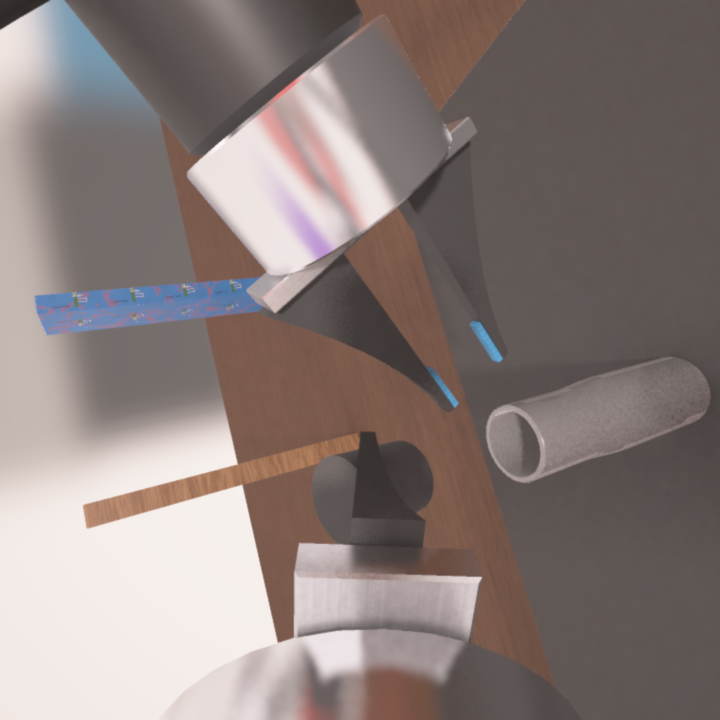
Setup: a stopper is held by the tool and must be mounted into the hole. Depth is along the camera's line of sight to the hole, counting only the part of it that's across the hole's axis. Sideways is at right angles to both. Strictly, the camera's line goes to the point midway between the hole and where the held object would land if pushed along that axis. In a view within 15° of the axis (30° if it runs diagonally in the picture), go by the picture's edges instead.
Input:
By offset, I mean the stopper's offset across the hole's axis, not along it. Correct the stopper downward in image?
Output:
Yes

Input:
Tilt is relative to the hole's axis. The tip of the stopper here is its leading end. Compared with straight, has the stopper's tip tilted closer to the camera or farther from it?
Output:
Farther from the camera.

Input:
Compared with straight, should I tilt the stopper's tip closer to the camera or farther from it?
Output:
Closer to the camera.

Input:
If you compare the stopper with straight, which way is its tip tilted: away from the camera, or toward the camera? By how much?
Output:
Away from the camera, 16 degrees
